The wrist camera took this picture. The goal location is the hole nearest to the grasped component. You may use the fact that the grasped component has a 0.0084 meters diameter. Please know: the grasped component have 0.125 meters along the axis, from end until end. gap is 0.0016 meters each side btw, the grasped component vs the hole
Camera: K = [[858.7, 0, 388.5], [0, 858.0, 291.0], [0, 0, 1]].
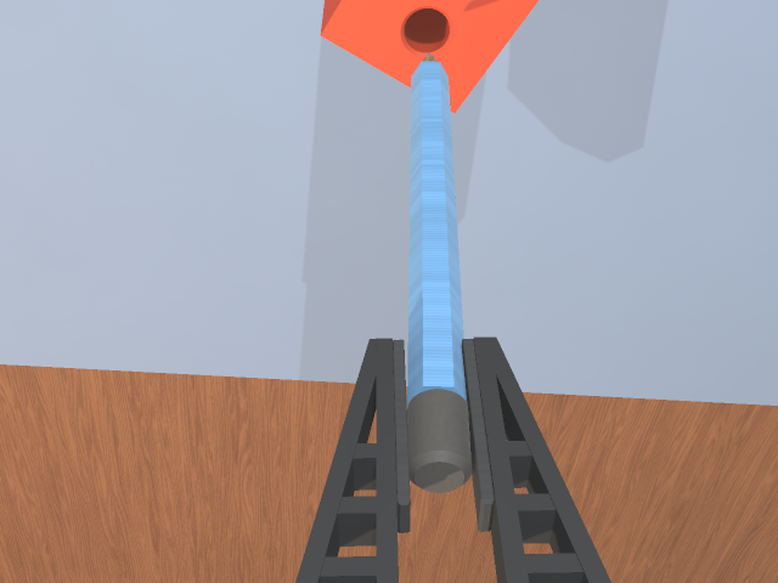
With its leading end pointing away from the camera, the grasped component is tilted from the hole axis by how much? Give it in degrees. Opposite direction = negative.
0

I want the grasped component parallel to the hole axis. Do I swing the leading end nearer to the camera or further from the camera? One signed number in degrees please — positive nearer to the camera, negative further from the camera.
0

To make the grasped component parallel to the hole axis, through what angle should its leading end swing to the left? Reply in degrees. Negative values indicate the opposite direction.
2

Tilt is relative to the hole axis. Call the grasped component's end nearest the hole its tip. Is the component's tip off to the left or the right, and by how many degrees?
The right, 2°

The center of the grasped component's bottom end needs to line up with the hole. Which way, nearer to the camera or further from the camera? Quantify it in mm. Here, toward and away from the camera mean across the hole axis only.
0.8 mm nearer

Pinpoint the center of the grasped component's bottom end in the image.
(429, 54)

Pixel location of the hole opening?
(427, 32)

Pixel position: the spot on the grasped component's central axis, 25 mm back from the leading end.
(430, 104)

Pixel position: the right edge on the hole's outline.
(450, 29)

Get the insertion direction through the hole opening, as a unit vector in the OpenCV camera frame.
[-0.01, -0.63, 0.77]

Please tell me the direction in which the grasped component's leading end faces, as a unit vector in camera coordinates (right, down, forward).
[0.03, -0.64, 0.77]

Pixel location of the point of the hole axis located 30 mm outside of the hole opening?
(433, 86)

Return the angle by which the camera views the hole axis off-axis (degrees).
23

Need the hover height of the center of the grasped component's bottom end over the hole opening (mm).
11.4

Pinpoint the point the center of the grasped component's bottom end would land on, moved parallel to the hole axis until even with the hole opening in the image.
(427, 35)

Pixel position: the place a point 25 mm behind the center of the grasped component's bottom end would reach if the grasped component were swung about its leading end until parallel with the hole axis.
(435, 102)
